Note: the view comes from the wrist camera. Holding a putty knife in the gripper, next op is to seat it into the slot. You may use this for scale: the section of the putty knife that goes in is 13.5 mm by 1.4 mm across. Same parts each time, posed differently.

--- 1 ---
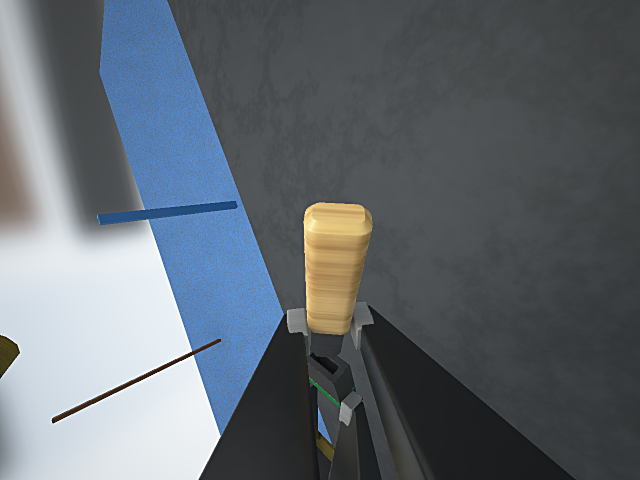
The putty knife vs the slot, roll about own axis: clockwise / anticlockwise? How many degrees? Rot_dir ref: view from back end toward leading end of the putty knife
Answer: Anticlockwise, 38°
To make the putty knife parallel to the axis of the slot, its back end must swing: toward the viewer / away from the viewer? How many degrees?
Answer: Away, 14°
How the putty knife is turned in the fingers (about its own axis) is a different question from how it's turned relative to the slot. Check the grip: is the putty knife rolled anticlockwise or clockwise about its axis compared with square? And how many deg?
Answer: Clockwise, 11°
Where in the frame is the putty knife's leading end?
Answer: (325, 356)
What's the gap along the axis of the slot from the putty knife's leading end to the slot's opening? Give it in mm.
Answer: 14.3 mm

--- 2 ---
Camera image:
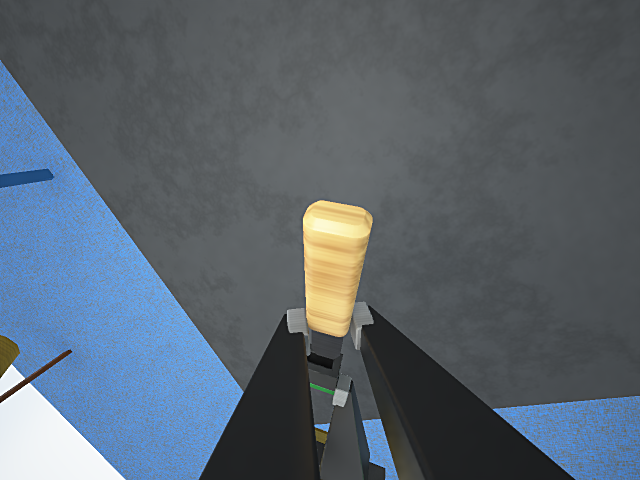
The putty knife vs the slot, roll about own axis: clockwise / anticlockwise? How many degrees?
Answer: Anticlockwise, 2°
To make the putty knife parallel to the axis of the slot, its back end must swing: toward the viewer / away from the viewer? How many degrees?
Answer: 0°
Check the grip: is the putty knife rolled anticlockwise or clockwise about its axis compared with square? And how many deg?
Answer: Clockwise, 23°
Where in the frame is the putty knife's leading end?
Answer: (325, 356)
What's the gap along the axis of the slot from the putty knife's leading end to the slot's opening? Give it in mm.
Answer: 9.5 mm

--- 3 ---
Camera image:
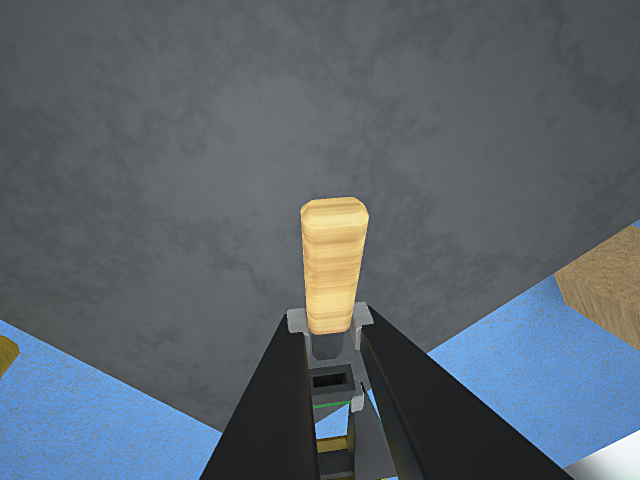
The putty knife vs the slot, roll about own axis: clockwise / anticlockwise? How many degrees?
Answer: 0°
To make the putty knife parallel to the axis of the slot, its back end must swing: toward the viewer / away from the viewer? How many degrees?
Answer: Toward, 3°
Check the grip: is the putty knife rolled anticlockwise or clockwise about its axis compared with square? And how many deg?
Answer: 0°
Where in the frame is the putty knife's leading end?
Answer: (326, 359)
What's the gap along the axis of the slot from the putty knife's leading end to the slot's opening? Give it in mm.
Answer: 17.0 mm

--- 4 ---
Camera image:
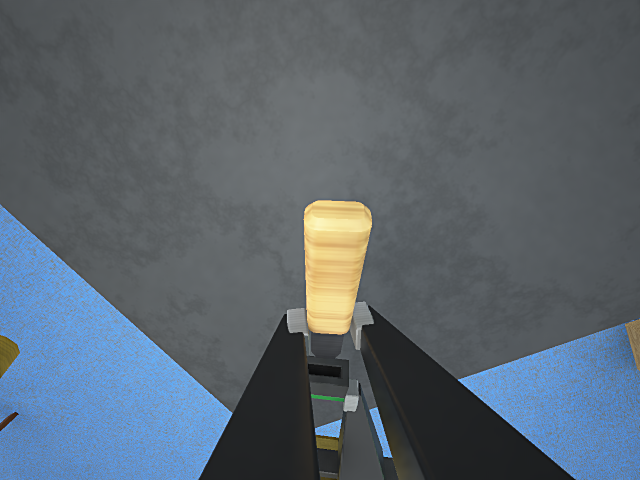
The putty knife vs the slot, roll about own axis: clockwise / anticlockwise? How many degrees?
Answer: Anticlockwise, 2°
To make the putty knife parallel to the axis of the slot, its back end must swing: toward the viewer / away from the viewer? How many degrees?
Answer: Toward, 1°
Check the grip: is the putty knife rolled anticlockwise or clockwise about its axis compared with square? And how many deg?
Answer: Clockwise, 10°
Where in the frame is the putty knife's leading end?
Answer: (325, 357)
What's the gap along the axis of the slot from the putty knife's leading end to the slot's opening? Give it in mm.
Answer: 11.1 mm

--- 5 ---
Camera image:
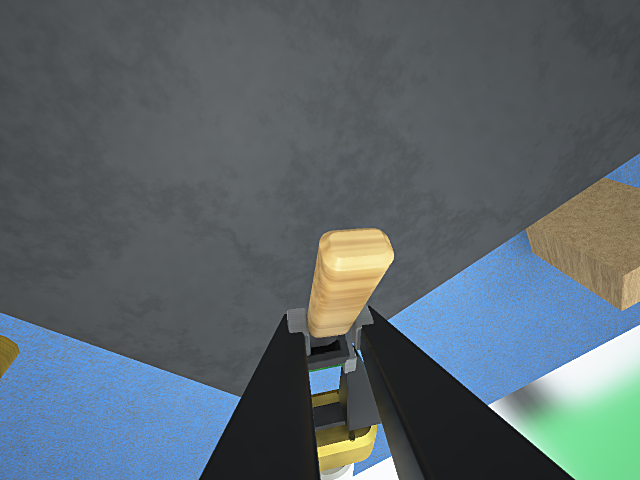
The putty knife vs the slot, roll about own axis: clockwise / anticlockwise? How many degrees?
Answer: Clockwise, 2°
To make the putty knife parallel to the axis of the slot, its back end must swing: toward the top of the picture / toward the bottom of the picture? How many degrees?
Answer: Down, 1°
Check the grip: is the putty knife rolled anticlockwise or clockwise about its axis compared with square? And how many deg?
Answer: Anticlockwise, 2°
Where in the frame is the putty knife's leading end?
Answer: (319, 345)
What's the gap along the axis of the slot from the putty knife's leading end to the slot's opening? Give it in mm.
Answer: Hard to tell when looking along the axis: roughly 0 to 11 mm. A side view would help.

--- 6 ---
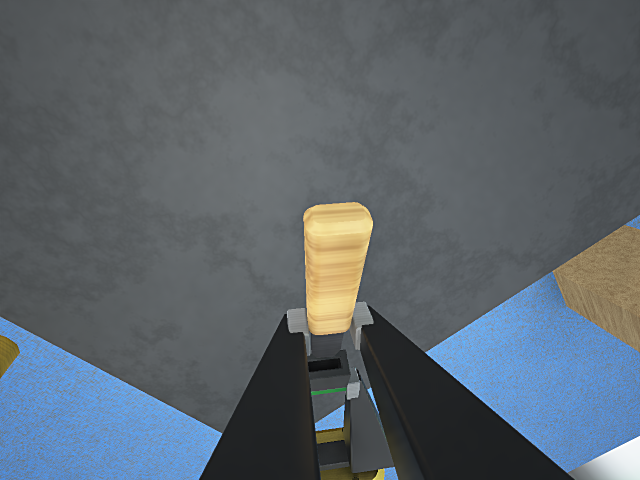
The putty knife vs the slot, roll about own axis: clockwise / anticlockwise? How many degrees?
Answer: 0°
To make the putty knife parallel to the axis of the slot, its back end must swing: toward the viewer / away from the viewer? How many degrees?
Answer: 0°
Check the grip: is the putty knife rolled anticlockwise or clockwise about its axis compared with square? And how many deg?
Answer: 0°
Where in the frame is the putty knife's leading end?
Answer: (325, 356)
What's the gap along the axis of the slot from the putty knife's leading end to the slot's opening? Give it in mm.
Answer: 11.3 mm

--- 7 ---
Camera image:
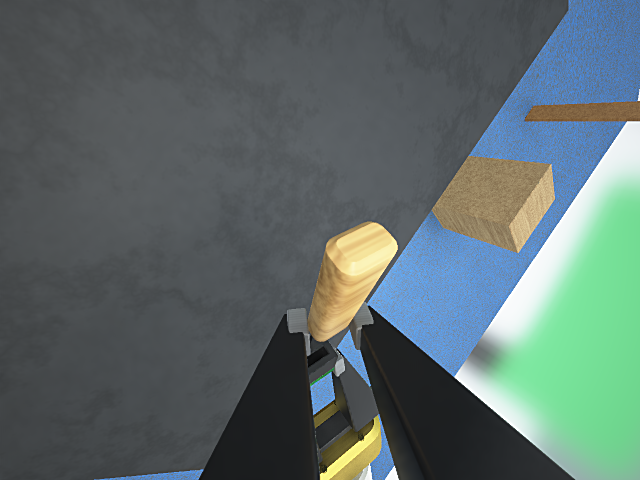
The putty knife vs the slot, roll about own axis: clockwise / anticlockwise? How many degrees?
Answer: 0°
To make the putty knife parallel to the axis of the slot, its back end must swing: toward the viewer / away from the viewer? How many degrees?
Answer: Away, 5°
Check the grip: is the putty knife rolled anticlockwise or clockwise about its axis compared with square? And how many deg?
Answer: Anticlockwise, 26°
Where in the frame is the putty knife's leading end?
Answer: (317, 346)
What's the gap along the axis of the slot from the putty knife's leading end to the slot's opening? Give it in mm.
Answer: 21.6 mm
